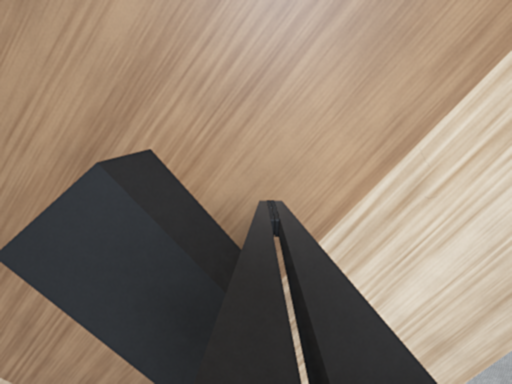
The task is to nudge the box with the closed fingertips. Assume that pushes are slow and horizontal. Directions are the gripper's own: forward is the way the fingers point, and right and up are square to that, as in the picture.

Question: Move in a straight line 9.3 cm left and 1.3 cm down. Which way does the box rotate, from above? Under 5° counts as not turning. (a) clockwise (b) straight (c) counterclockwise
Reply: c

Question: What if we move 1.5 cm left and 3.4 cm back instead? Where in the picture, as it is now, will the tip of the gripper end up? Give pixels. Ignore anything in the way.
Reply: [241, 232]

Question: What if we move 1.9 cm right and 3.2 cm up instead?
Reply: [304, 153]

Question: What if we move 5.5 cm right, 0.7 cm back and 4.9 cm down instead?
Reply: [355, 283]
